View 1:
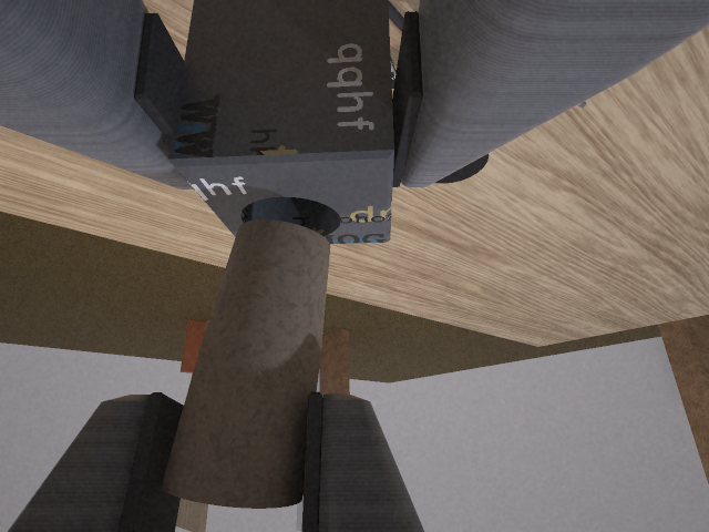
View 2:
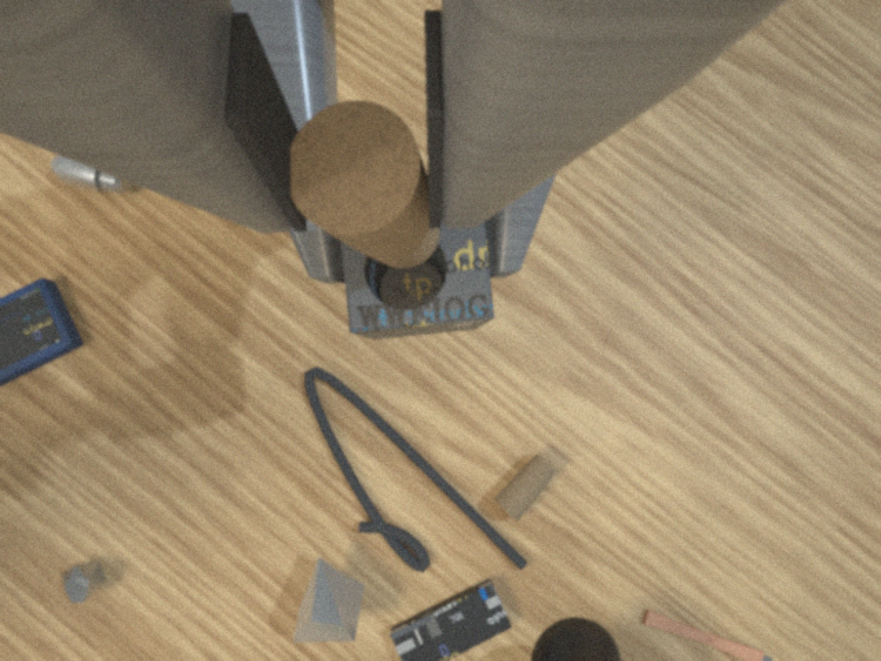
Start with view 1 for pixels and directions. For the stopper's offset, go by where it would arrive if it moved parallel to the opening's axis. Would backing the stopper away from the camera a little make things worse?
No
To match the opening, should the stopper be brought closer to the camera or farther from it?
Farther
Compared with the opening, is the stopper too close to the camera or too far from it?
Too close
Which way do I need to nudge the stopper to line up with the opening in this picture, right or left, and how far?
Right, 1.0 mm
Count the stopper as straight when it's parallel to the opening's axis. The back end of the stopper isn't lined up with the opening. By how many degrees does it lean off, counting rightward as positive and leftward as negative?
-8°
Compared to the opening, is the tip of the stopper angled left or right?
Right.
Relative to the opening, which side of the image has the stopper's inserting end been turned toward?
Right
